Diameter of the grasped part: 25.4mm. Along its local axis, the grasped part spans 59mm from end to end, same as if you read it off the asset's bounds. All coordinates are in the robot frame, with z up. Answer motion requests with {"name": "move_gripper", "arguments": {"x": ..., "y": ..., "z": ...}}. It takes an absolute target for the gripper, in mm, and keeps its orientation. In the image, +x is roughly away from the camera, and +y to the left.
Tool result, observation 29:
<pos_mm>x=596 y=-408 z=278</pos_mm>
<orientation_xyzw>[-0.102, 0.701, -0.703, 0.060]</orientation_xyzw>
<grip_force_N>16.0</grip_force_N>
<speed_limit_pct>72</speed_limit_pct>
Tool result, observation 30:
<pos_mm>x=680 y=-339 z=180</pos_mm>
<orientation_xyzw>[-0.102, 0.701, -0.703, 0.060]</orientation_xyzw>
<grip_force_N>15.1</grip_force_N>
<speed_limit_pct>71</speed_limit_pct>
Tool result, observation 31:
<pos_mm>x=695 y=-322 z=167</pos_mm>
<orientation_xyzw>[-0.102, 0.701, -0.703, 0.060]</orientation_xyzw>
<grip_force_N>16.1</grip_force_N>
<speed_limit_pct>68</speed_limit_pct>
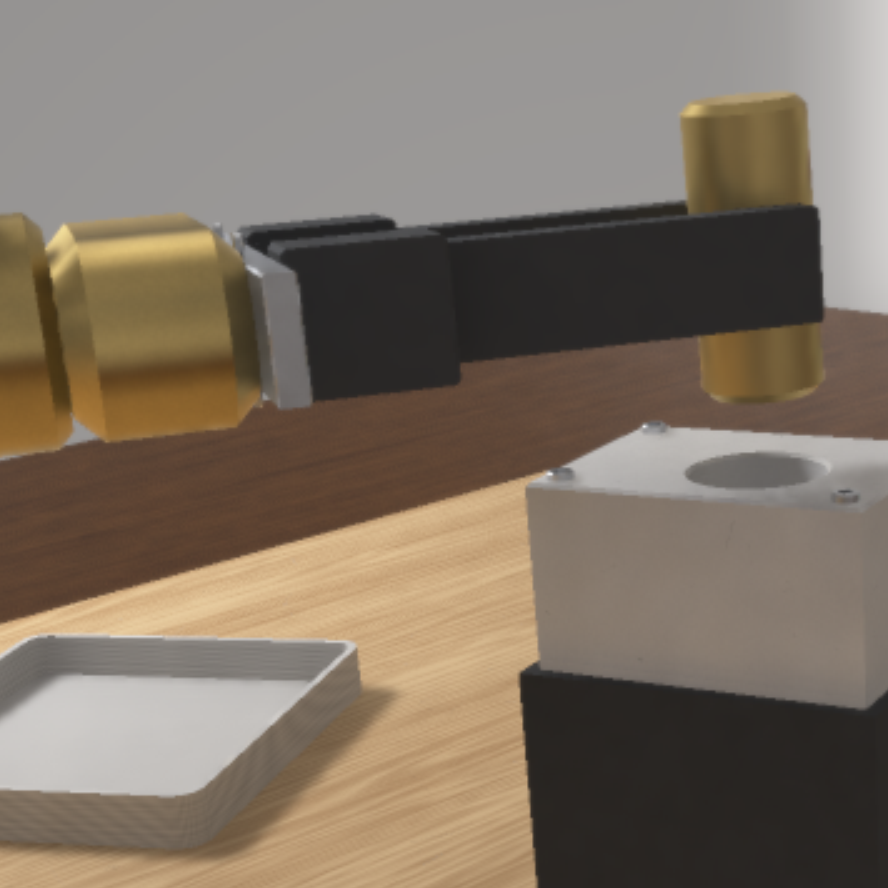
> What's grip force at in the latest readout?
16.1 N

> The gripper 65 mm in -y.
{"name": "move_gripper", "arguments": {"x": 695, "y": -387, "z": 167}}

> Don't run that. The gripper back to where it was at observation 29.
{"name": "move_gripper", "arguments": {"x": 596, "y": -408, "z": 278}}
